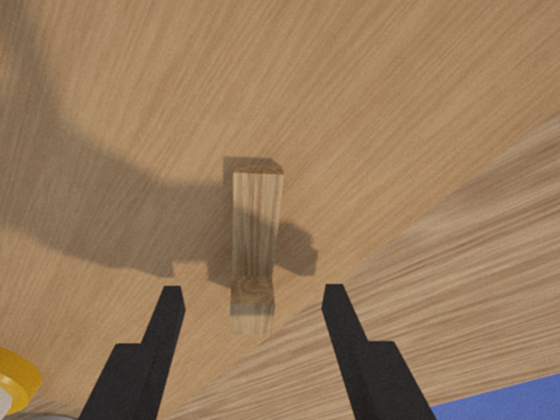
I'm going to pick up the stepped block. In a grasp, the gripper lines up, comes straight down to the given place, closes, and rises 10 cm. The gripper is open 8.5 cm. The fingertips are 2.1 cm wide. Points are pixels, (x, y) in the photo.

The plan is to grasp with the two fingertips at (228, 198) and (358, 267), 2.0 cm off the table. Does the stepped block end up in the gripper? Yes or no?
No
